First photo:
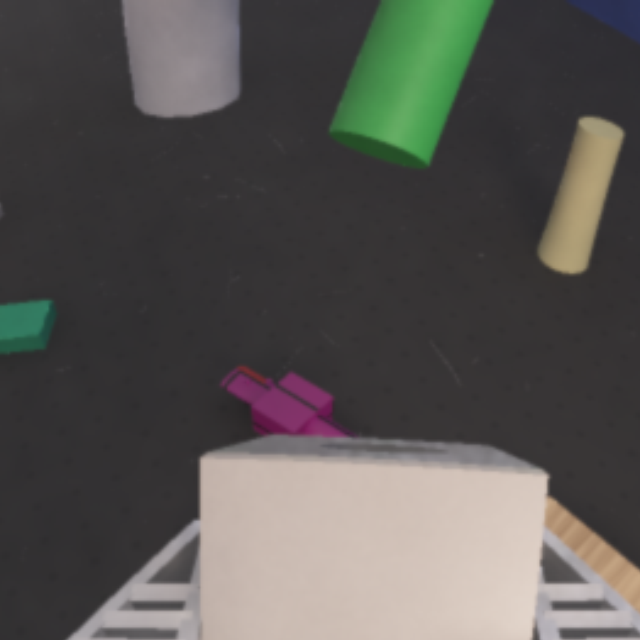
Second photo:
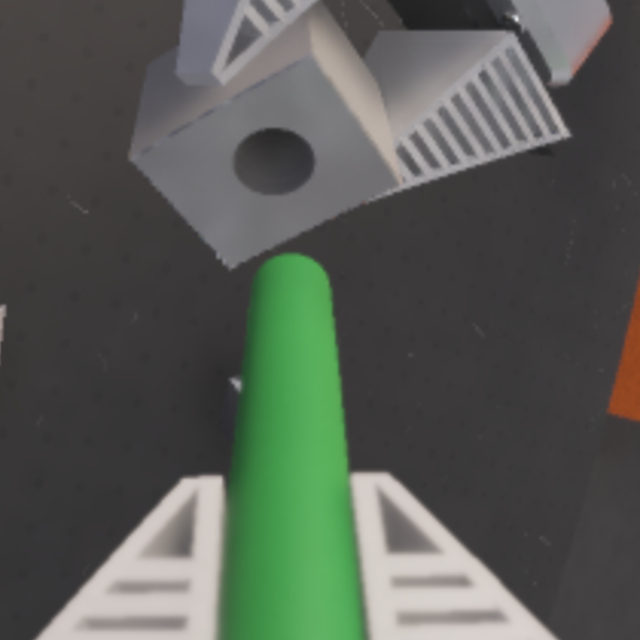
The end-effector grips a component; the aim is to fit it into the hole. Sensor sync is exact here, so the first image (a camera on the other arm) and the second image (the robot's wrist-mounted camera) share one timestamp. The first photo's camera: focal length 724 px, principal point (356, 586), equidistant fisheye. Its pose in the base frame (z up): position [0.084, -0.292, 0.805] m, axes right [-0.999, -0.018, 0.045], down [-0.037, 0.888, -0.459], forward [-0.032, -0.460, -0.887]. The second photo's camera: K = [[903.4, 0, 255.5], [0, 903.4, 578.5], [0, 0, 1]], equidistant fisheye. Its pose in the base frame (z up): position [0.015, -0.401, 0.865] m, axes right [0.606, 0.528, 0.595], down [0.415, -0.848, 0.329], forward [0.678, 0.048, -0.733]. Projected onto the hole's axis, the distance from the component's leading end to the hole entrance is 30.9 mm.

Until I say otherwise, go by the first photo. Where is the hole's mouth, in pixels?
(384, 448)

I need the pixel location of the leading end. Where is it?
(378, 149)

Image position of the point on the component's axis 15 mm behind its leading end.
(427, 25)

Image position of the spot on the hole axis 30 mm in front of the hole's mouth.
(397, 161)

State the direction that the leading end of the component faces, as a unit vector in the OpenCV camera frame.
[-0.33, 0.86, 0.39]

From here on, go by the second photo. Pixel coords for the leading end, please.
(290, 290)

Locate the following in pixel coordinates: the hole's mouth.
(273, 162)

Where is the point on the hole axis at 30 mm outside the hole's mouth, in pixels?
(278, 279)

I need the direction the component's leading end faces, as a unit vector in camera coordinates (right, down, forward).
[0.04, -0.63, 0.78]

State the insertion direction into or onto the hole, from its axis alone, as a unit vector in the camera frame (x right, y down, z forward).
[0.00, -0.85, 0.53]

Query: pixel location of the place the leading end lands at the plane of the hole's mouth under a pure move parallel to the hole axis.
(284, 168)

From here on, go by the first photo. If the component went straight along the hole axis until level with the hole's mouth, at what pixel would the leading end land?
(364, 447)

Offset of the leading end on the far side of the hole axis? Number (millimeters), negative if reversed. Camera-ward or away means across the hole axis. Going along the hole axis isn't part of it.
-0.7

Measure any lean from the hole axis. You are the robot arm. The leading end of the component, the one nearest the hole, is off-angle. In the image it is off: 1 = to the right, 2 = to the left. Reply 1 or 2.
2

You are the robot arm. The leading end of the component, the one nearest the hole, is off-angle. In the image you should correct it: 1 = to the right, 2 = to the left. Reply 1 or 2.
1

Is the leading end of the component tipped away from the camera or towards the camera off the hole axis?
away

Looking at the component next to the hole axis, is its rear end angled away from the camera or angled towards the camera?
towards

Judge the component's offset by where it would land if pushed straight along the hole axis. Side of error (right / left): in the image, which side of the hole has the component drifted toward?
Left

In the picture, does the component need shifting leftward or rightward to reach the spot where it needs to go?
It needs shifting rightward.

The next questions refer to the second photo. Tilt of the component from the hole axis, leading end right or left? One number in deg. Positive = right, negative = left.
1

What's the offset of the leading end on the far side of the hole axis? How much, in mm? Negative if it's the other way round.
1.3

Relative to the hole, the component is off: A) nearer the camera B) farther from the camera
B
